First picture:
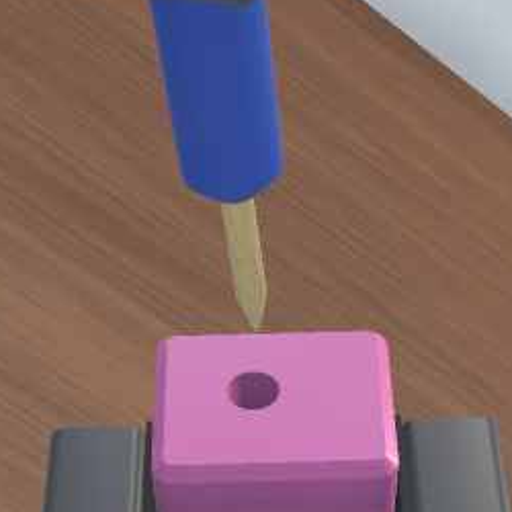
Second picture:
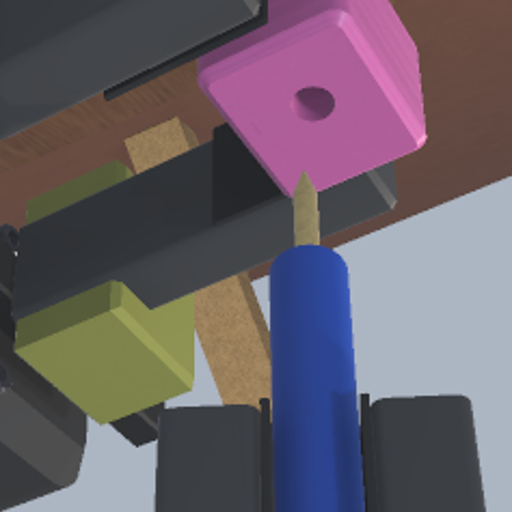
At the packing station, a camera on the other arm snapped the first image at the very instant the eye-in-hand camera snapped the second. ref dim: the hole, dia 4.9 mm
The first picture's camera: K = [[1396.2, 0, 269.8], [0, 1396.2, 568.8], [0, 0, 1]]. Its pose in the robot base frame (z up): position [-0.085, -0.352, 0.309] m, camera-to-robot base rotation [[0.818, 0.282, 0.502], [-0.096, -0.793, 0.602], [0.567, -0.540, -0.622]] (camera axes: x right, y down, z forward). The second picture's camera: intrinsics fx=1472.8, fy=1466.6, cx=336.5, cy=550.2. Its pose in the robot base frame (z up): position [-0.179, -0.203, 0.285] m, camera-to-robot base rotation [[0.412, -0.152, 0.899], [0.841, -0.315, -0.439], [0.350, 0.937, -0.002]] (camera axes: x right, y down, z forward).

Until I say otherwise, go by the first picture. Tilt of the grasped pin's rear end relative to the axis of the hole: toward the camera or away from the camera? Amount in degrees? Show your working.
Tip at (256, 330)
20 mm back along its center line: (226, 127)
If it were straight, that would be at (249, 133)
The difference has a component of 8.0 px away from the camera
At about 8.08 px/mm, that's 8.0 / 8.08 = 1.0 mm
Its rear end leans asin(1.0 / 20) = 3° that way, so its tip points toward the camera
Answer: Away, 3°

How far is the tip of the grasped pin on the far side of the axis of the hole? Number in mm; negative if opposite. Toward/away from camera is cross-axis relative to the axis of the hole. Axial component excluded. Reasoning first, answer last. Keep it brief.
The first picture: tip at (256, 330), hole at (253, 390)
The second picture: tip at (303, 172), hole at (312, 104)
Let g be the gap along the axis, d the offset away from the first picture's camera, and s the offset to the right in the first picture
s ≈ 0.5 mm
In the first picture it looks 5.1 mm out along the axis: 0.7 g + 0.71 d = 5.1
In the second picture it looks 7.0 mm out along the axis: 0.66 g - 0.35 d + 0.67 s = 7.0
Solving: g = 9.1 mm, d = -1.8 mm
Answer: -1.8

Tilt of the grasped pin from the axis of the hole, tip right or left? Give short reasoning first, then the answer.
Tip at (256, 330)
20 mm back along its center line: (226, 127)
If it were straight, that would be at (249, 133)
The difference has a component of 23.0 px left
At about 13.3 px/mm, that's 23.0 / 13.3 = 1.7 mm
Its rear end leans asin(1.7 / 20) = 5° that way, so its tip points right
Answer: Right

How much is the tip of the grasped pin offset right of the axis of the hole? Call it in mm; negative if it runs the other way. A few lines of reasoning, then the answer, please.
Tip at (256, 330), hole at (253, 390)
Gap along the axis ≈ 9.2 mm
Pushed straight in, it lands at (259, 404)
Its miss has a component of 5.7 px right
Scale that way ≈ 10.87 px/mm
Offset = 5.7 / 10.87 = 0.5 mm
Answer: 0.5
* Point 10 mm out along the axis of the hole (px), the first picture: (249, 309)
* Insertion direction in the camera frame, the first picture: [0.02, 0.60, 0.80]
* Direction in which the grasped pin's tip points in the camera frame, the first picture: [0.11, 0.64, 0.76]
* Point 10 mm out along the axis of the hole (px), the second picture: (316, 168)
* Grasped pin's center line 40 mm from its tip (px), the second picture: (316, 448)
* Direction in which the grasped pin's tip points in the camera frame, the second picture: [-0.04, -0.79, 0.61]
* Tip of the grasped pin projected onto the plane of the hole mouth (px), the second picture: (301, 113)

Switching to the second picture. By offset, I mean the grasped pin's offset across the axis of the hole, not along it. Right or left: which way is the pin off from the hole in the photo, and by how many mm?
Left, 1.3 mm

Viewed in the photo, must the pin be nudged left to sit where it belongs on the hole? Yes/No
No
